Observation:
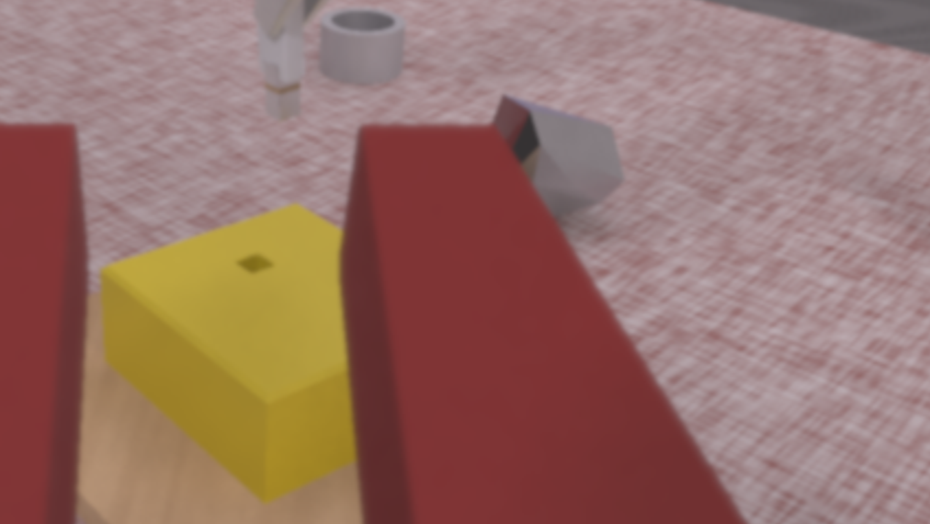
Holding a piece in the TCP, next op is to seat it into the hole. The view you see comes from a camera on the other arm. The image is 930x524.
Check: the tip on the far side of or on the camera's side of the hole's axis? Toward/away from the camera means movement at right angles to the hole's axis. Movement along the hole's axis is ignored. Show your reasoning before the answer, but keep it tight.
Tip at x=283, y=114, hole at x=255, y=262
Gap along the axis ≈ 29.4 mm
Pushed straight in, it lands at x=280, y=238
Its miss has a component of 24.5 px away from the camera
Scale that way ≈ 2.26 px/mm
Offset = 24.5 / 2.26 = 10.8 mm
Final answer: far side
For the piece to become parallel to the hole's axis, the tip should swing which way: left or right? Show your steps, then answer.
Tip at x=283, y=114
10 mm back along its center line: x=281, y=68
If it were straight, that would be at x=284, y=68
The difference has a component of 3.1 px left
At about 4.92 px/mm, that's 3.1 / 4.92 = 0.6 mm
Its top leans asin(0.6 / 10) = 3° that way, so its tip points right
Final answer: left
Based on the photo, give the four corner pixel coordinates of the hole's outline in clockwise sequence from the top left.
x=234, y=261, x=258, y=253, x=275, y=264, x=252, y=273
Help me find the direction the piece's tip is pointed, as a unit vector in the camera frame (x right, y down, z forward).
[0.05, 0.87, 0.49]
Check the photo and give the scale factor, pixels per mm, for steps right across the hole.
4.7
